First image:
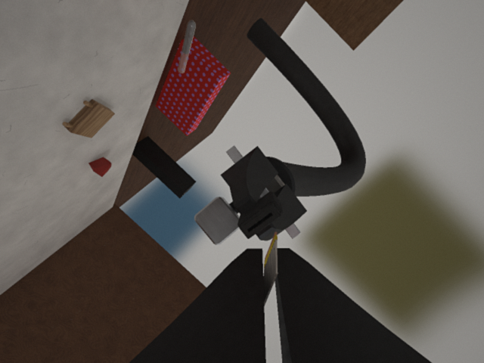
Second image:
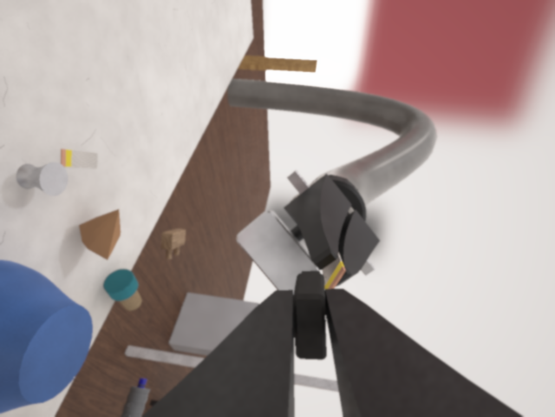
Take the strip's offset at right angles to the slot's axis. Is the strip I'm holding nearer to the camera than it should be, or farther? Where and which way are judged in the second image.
It's nearer than it should be.
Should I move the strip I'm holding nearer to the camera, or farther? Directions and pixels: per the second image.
I should move it farther.
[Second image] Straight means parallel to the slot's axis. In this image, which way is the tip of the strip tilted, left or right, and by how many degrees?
Right, 3.5 degrees
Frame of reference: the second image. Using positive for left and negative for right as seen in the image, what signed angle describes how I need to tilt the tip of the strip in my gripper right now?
3.5°
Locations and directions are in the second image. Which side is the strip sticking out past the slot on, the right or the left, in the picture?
right
